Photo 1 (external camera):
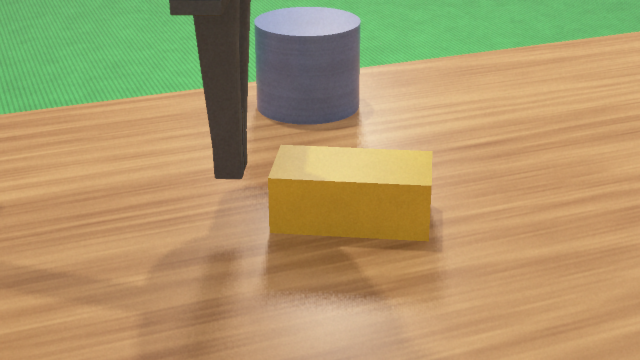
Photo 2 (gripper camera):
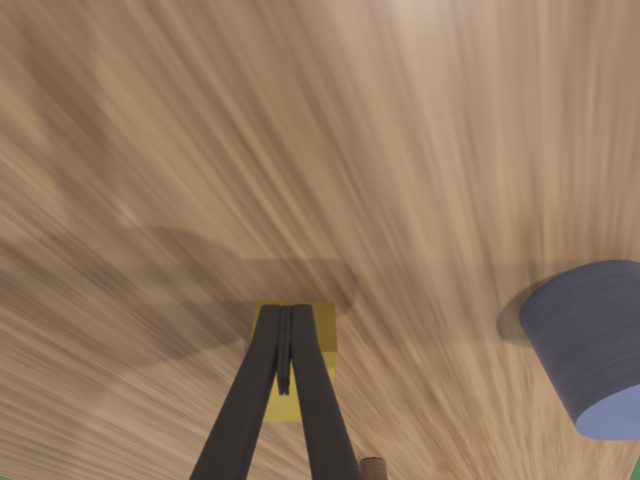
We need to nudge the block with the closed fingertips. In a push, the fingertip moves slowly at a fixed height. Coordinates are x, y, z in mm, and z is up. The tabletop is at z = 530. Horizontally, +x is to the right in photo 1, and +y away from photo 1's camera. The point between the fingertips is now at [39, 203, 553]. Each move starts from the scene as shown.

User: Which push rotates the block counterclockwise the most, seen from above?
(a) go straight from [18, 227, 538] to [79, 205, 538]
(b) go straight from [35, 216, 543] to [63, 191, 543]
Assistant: (b)

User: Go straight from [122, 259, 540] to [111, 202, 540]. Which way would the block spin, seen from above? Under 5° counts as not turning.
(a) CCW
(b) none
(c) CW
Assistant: c

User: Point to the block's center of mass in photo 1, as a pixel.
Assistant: [352, 191]

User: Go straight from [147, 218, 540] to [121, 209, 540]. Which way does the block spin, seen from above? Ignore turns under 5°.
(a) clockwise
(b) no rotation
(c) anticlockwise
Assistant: b

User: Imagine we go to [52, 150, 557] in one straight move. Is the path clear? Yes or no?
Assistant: Yes

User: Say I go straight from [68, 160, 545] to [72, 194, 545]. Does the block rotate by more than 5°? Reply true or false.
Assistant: true

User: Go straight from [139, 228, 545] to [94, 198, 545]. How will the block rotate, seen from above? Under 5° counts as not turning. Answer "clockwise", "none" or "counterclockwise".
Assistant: clockwise

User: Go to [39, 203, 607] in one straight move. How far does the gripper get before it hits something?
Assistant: All the way

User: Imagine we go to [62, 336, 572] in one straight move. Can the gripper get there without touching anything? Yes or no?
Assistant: No
